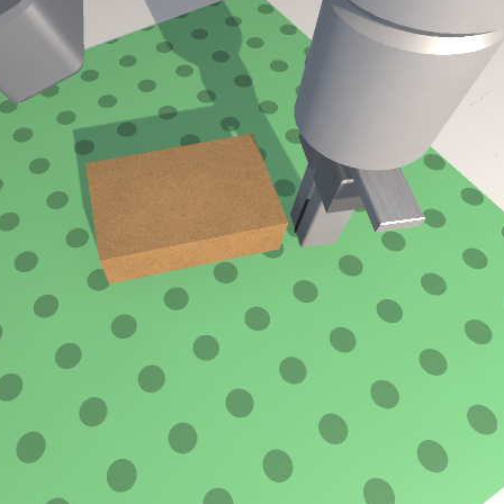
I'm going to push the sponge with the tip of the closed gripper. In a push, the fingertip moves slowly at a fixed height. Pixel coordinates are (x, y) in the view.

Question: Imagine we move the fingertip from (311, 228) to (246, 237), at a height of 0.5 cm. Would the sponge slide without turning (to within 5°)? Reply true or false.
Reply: false
